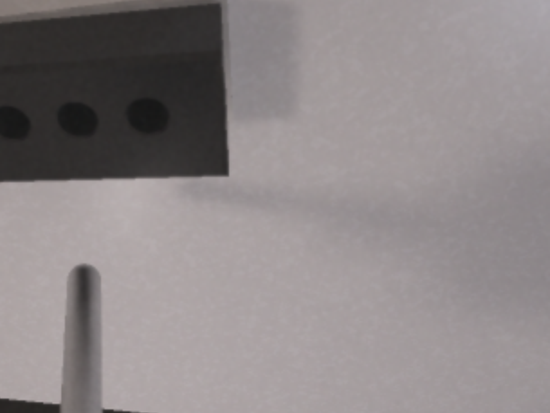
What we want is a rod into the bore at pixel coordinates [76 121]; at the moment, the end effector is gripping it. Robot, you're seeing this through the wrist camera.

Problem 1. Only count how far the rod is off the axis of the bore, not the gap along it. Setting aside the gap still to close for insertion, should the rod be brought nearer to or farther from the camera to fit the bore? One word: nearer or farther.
nearer
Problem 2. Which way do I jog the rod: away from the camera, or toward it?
toward
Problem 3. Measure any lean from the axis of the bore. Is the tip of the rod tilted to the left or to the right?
The tip is tilted to the left.
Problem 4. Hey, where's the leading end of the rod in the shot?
(84, 268)
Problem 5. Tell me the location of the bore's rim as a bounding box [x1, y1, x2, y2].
[56, 103, 96, 137]
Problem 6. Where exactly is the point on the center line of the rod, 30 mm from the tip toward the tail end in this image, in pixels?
(81, 386)
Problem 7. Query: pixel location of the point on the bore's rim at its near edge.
(80, 104)
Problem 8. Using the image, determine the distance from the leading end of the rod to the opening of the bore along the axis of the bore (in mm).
8.2 mm
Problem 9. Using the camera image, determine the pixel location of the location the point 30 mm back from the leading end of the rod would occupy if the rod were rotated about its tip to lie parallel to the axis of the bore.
(57, 384)
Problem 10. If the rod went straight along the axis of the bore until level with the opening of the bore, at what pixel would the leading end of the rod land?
(90, 243)
